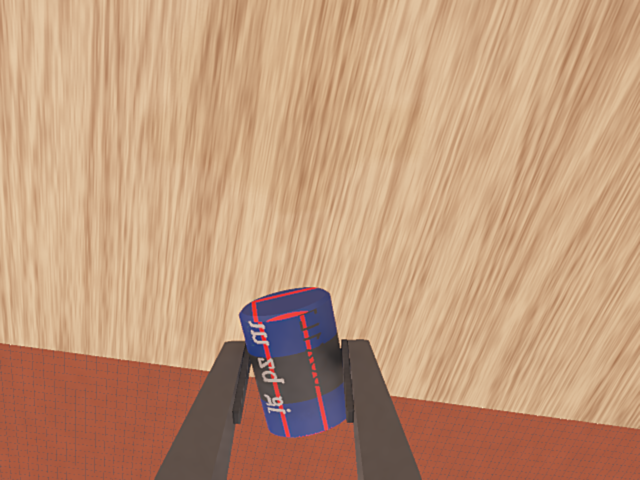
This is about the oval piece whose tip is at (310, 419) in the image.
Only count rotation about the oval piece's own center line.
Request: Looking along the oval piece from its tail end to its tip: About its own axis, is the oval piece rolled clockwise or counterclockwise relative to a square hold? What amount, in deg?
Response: Counterclockwise, 9°

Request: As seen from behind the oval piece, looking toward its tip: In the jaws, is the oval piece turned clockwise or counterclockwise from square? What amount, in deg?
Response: Counterclockwise, 9°

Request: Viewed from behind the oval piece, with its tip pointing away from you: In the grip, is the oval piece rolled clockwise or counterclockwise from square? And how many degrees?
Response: Counterclockwise, 9°
